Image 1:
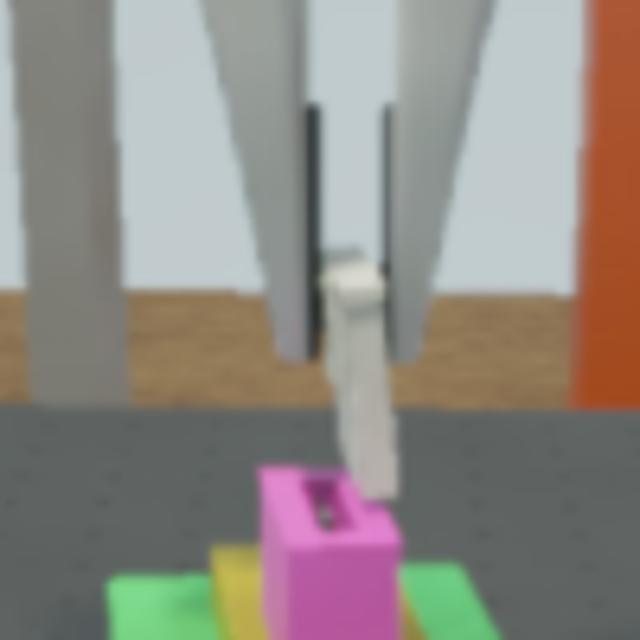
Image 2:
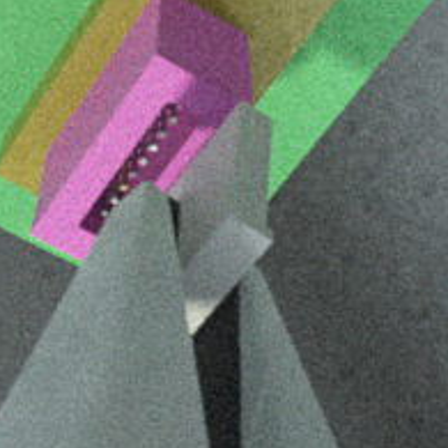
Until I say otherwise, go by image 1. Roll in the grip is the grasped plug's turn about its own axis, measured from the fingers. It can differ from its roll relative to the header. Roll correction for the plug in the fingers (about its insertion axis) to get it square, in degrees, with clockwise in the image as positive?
11°
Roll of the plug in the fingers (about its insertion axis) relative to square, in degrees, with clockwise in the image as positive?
-11°
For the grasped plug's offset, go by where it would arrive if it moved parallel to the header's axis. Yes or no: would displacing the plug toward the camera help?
Yes
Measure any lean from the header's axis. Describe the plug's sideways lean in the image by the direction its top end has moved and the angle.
Left, 5°
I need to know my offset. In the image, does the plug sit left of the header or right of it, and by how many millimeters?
Right of it, 5.7 mm
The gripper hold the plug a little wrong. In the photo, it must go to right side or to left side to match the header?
Left side
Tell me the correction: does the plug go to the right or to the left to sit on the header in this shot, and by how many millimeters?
To the left, 5.7 millimeters
